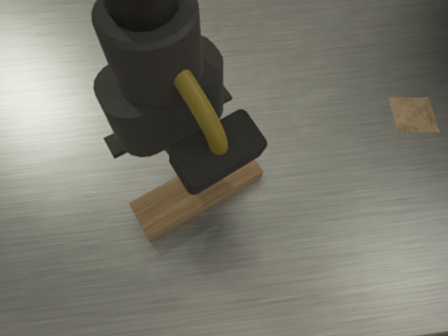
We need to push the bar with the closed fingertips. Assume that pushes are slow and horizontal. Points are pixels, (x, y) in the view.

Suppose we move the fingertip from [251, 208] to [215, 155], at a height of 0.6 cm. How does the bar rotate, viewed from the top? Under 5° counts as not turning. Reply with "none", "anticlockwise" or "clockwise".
anticlockwise
